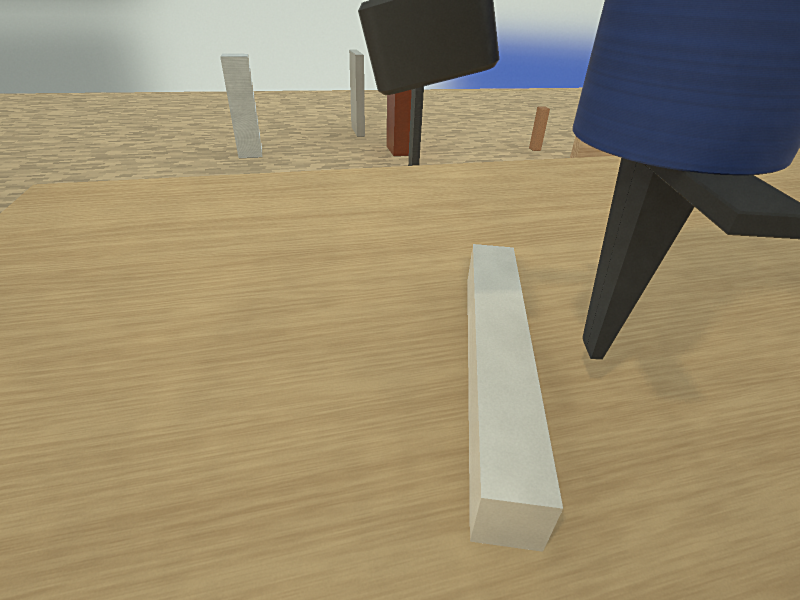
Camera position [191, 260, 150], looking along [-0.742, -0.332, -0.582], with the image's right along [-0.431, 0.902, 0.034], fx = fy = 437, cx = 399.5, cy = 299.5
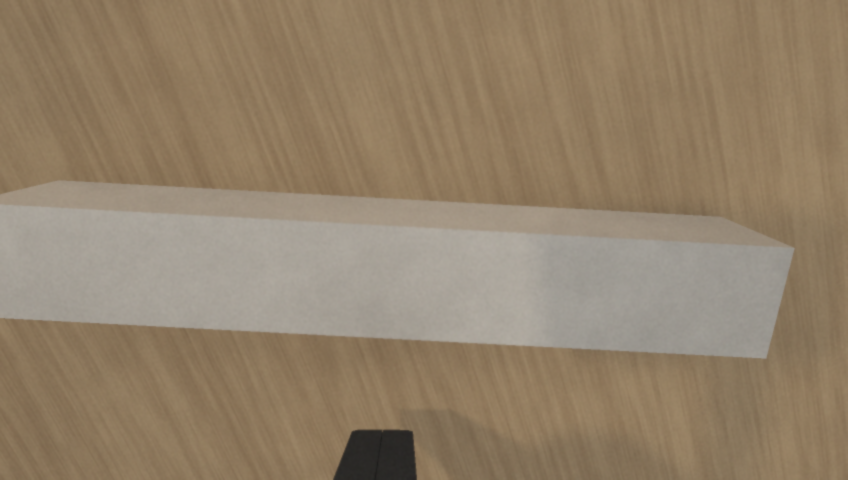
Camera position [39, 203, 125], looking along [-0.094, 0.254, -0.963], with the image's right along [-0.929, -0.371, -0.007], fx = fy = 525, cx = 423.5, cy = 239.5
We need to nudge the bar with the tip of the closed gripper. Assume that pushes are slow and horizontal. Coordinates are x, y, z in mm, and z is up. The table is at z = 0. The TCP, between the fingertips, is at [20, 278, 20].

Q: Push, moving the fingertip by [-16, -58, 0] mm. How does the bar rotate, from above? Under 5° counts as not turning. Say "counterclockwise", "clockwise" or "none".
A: counterclockwise
